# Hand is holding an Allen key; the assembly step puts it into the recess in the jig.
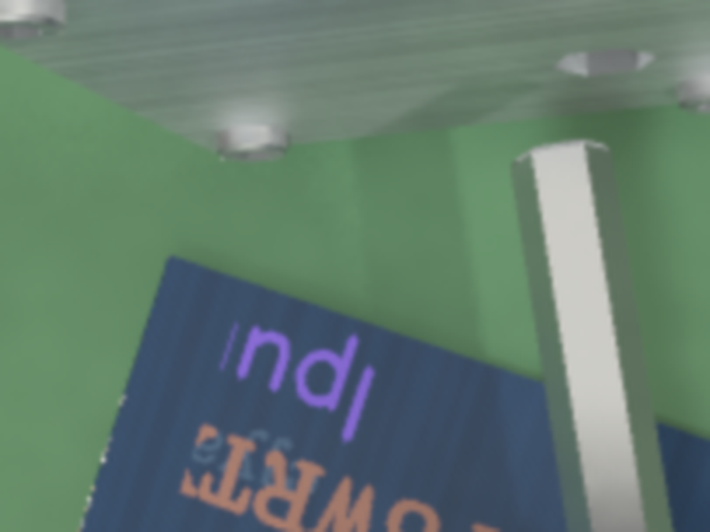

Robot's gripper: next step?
Tilt the Allen key's back end 6 deg to the left, pivoting on its tip. Roll it 9 deg anticlockwise, as seen from its back end. Move the Allen key 3 mm to the right and 1 mm further from the camera. Then push it straight in.
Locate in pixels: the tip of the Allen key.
(559, 152)
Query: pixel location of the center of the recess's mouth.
(604, 62)
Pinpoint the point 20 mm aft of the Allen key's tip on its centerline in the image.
(605, 441)
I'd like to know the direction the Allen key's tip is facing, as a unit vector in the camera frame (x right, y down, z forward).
[-0.16, -0.99, 0.04]
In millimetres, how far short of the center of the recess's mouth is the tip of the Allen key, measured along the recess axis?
6 mm
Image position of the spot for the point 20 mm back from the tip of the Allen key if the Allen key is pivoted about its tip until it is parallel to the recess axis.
(575, 444)
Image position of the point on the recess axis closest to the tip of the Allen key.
(609, 152)
